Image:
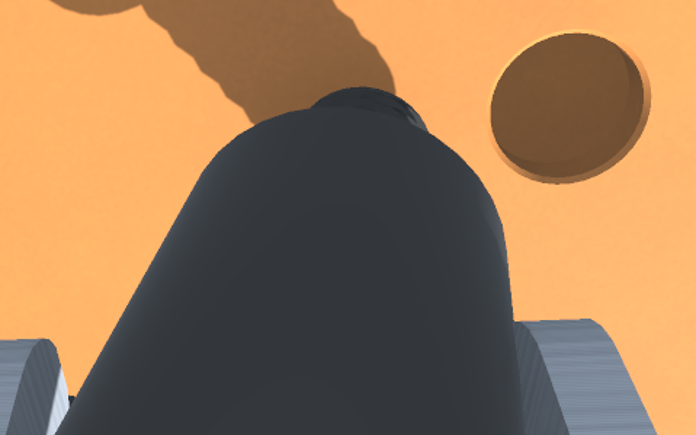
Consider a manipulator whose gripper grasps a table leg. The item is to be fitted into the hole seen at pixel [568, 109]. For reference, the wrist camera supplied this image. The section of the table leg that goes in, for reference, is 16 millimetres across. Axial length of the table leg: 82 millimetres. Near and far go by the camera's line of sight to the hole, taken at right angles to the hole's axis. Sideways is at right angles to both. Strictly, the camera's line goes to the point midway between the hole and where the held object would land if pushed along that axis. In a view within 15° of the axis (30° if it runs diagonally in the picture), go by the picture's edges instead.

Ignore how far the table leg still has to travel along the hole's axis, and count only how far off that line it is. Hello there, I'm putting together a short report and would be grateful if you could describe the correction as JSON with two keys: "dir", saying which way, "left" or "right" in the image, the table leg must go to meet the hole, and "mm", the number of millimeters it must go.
{"dir": "right", "mm": 21.8}
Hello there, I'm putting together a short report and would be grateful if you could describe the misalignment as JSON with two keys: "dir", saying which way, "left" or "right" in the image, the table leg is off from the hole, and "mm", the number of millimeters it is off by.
{"dir": "left", "mm": 21.8}
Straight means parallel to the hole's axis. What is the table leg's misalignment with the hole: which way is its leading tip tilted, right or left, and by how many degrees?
Right, 10 degrees
